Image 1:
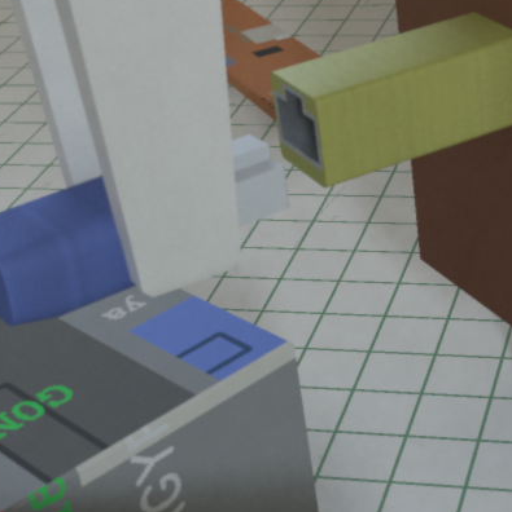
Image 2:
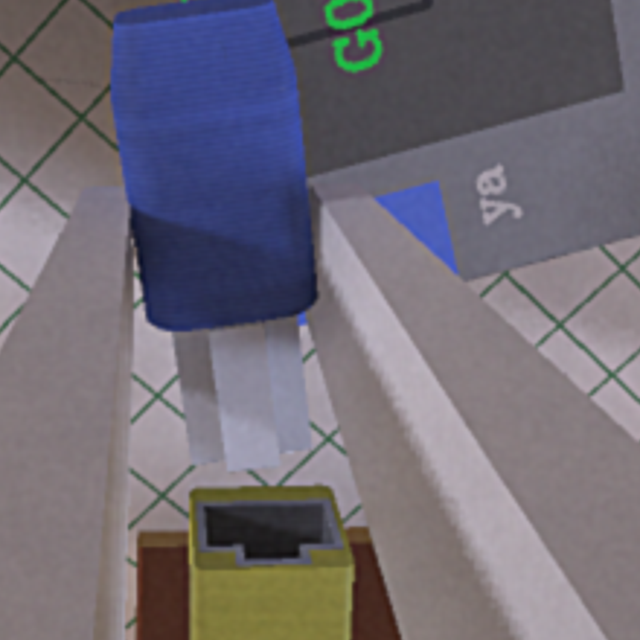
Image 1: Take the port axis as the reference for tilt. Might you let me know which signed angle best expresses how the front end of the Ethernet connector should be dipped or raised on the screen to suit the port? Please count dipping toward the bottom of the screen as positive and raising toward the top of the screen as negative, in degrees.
+2°
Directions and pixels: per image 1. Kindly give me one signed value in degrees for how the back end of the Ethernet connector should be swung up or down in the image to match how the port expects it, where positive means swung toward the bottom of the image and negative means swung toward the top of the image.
-2°
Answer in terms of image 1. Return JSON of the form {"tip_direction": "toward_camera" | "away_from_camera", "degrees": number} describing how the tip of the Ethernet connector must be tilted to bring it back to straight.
{"tip_direction": "toward_camera", "degrees": 7}
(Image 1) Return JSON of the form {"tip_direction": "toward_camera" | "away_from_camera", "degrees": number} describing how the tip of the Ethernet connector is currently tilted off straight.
{"tip_direction": "away_from_camera", "degrees": 7}
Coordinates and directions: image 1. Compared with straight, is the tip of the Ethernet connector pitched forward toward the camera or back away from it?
The tip is pitched back away from the camera.
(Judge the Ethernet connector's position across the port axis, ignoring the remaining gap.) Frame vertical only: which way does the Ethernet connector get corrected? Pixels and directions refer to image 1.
Toward the top
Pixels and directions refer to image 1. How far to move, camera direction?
0.7 mm toward the camera.
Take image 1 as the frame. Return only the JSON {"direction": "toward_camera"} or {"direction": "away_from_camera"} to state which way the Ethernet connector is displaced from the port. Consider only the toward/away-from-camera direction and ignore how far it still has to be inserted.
{"direction": "away_from_camera"}
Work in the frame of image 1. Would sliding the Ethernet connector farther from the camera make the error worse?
Yes
